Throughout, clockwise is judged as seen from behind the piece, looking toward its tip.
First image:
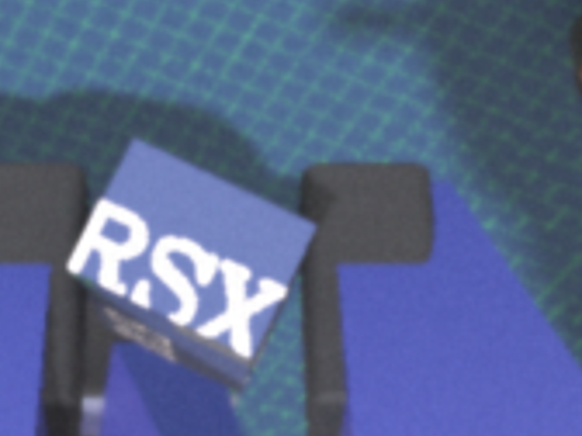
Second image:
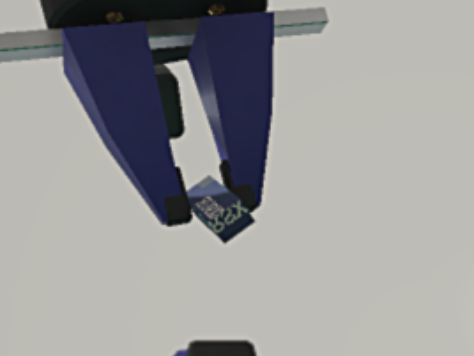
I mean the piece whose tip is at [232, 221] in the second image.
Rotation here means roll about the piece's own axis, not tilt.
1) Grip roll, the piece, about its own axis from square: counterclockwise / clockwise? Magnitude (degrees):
clockwise, 26°

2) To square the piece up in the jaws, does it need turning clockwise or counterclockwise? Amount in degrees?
counterclockwise, 26°
